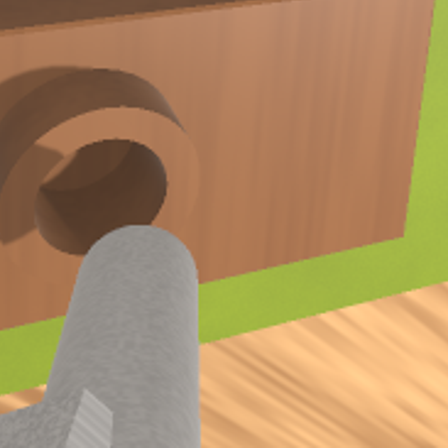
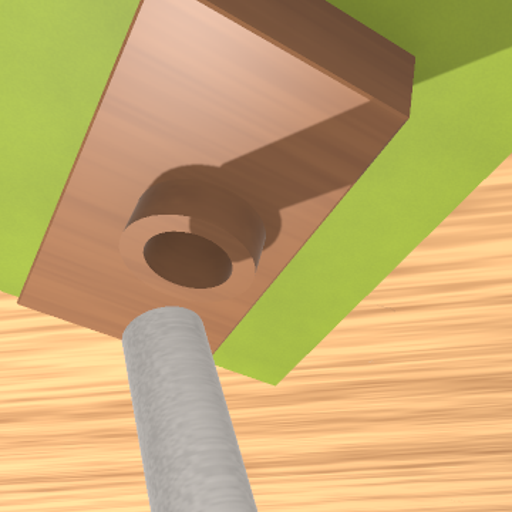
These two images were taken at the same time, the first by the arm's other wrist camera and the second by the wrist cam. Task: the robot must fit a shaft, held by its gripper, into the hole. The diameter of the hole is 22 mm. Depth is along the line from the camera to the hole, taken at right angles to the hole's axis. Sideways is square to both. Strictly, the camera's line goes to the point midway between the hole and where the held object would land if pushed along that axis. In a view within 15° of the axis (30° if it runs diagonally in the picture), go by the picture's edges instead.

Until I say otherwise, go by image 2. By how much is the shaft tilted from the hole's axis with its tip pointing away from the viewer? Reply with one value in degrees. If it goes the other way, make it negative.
17
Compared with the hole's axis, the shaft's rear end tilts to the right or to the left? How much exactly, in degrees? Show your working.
Tip at [162, 328]
30 mm back along its center line: [186, 431]
If it were straight, that would be at [115, 451]
The difference has a component of 59.5 px to the right
At about 5.23 px/mm, that's 59.5 / 5.23 = 11.4 mm
Its rear end leans asin(11.4 / 30) = 22° that way, so its tip points to the left
Answer: right, 22°
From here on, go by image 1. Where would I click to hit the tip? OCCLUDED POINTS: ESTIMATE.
[138, 280]
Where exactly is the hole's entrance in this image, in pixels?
[102, 198]
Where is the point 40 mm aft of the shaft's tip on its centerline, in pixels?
[121, 405]
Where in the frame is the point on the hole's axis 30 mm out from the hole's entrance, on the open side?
[156, 320]
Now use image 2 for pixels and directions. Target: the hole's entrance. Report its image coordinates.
[188, 261]
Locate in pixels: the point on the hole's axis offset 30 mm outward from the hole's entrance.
[149, 362]
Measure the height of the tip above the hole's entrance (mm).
21.0 mm
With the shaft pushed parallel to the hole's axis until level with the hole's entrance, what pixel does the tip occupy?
[188, 261]
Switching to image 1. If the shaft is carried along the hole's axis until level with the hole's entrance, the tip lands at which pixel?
[101, 198]
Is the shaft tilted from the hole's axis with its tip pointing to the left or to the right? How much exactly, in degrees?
right, 10°
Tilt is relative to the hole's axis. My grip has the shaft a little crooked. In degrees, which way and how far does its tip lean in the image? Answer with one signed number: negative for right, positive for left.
-10°
